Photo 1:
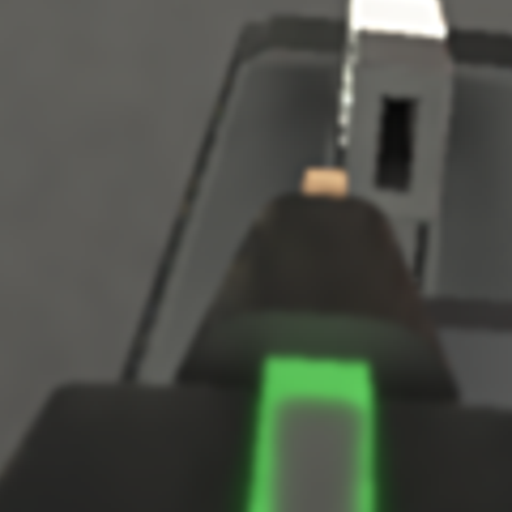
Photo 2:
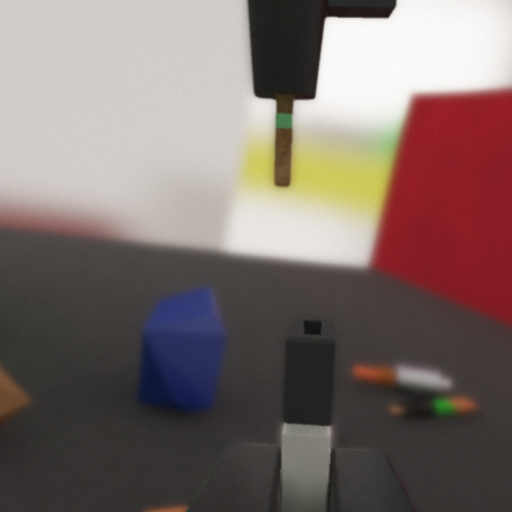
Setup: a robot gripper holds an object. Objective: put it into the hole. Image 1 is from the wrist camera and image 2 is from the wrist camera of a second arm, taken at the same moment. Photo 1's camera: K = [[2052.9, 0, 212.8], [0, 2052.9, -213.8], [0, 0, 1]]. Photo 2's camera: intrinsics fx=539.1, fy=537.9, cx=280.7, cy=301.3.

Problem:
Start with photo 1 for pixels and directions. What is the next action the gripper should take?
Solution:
Twist the object 3° clockwise, as seen from its back end. Move the object 4 mm right. Then push it straight in.
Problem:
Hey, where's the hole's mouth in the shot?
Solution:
(396, 143)
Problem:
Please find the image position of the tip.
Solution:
(323, 218)
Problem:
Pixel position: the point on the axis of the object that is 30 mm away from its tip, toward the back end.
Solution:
(311, 488)
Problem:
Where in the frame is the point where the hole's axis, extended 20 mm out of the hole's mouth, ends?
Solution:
(405, 253)
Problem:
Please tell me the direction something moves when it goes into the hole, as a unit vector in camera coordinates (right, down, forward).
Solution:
[0.07, -0.08, 0.99]
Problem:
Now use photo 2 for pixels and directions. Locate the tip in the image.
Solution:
(282, 186)
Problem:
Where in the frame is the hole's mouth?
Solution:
(312, 327)
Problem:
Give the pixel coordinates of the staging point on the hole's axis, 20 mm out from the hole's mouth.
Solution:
(320, 145)
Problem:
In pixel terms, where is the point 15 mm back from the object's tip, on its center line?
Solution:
(287, 34)
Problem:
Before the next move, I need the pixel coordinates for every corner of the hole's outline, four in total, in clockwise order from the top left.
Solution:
(304, 320), (321, 320), (320, 334), (301, 333)
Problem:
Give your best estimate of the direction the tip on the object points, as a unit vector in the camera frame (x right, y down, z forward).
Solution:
[-0.03, 0.96, 0.27]
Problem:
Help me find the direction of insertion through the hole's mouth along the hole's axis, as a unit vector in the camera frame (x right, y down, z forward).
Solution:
[-0.03, 0.97, 0.25]
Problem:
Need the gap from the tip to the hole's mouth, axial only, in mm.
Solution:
16 mm
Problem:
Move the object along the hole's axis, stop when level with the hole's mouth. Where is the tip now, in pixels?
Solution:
(278, 325)
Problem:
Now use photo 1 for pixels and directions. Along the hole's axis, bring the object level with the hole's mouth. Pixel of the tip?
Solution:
(327, 137)
